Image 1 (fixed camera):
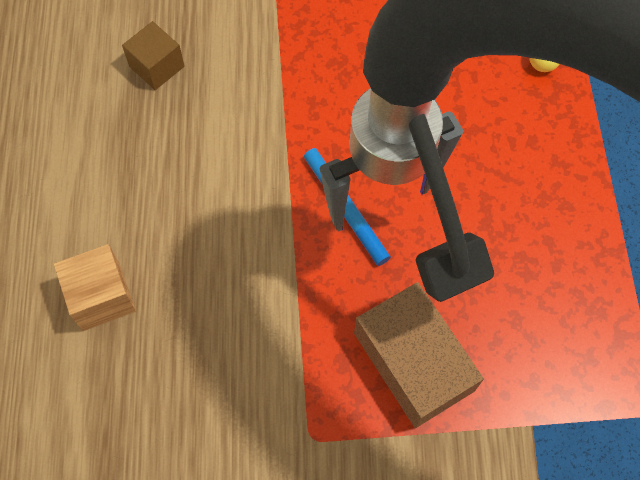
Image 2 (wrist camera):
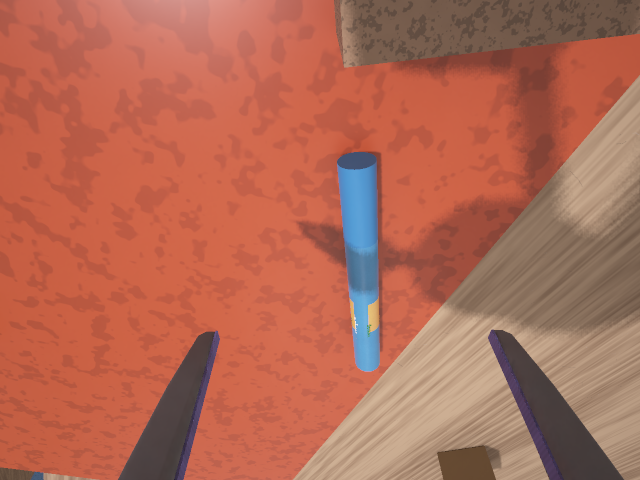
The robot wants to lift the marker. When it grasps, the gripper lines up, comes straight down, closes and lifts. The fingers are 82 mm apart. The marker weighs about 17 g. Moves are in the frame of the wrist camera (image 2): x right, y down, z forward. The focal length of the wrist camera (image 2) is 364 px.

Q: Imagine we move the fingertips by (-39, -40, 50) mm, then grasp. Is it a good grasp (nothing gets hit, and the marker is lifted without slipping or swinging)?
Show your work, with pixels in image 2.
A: Open fingertips: (162, 214) and (348, 214)
Their height above the table: 12 mm
Way in: a finger hits the marker at (358, 216).
Answer: No

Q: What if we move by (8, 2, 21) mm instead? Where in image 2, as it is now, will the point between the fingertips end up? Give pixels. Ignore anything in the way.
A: (371, 325)

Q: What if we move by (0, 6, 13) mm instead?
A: (350, 342)

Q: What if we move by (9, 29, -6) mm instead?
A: (386, 441)

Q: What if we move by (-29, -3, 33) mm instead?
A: (272, 304)

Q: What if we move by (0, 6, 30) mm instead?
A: (346, 328)

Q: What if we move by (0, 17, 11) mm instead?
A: (350, 377)

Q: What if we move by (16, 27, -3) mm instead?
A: (410, 428)

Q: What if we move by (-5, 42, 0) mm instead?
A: (337, 471)
